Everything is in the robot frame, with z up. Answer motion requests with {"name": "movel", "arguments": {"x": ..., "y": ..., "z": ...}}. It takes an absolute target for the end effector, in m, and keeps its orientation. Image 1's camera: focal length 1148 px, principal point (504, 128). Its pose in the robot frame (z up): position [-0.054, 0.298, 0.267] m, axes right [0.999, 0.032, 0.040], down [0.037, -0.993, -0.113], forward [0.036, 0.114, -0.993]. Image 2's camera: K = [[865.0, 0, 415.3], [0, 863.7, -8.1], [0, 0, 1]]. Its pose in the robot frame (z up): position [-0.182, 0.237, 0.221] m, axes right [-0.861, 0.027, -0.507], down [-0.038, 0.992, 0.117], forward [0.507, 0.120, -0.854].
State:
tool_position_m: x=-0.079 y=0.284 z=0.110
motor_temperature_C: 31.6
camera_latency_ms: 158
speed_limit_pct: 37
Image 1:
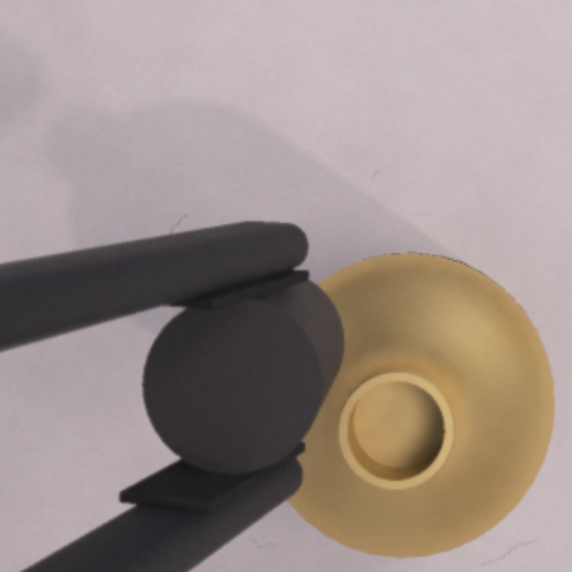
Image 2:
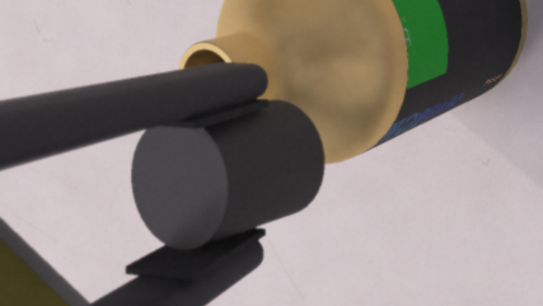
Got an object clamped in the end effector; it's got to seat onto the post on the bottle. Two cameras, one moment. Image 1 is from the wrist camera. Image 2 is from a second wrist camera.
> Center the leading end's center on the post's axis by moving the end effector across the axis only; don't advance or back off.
{"name": "movel", "arguments": {"x": -0.061, "y": 0.272, "z": 0.110}}

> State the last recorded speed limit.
37%
